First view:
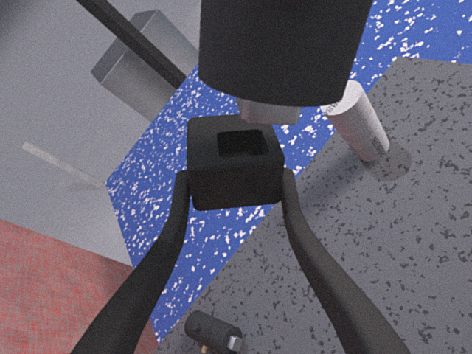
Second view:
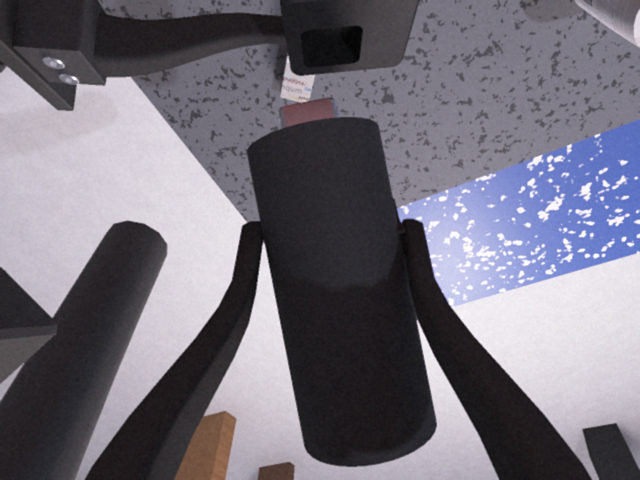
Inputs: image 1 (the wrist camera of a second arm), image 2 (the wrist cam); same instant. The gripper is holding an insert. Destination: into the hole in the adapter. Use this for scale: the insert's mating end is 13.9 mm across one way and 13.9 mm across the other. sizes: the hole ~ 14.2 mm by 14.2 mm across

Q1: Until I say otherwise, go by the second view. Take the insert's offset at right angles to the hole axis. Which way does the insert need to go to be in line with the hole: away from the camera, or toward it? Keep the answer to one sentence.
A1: It needs to go toward the camera.
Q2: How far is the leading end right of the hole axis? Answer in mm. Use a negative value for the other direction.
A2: -7.6
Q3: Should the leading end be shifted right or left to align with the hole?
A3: right
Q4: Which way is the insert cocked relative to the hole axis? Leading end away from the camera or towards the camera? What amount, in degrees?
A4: towards, 9 deg
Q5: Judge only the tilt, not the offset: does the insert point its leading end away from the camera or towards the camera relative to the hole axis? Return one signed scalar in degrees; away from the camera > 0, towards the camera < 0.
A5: -9
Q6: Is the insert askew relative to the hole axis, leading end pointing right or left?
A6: left
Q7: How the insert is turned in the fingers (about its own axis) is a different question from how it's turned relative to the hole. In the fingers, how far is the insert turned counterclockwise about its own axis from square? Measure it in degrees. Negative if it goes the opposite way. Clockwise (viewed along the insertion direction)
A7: -2
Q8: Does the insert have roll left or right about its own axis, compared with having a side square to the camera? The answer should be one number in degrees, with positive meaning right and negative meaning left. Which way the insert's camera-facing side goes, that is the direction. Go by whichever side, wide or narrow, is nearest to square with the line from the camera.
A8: 2
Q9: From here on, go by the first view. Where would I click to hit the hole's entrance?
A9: (241, 142)
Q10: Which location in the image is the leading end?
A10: (265, 113)
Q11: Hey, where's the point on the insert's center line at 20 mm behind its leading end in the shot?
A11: (280, 24)
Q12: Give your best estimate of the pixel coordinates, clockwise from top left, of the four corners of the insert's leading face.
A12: (235, 102), (284, 105), (297, 125), (242, 122)
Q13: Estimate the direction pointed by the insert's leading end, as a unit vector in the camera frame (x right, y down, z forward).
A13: [-0.12, 0.82, 0.55]
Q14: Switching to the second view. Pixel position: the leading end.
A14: (306, 111)
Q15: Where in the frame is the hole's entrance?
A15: (331, 48)
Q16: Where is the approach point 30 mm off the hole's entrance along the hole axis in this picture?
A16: (344, 167)
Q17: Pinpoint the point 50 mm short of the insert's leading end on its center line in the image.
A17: (345, 309)
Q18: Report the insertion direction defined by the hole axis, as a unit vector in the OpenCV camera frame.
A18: [-0.10, -0.98, 0.15]
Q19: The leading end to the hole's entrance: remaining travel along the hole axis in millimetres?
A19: 12.8 mm
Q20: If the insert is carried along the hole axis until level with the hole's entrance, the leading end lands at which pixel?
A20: (302, 63)
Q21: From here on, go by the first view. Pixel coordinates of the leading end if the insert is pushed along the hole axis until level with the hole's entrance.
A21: (263, 155)
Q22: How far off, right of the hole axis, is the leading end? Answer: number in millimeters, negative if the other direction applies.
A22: 6.2
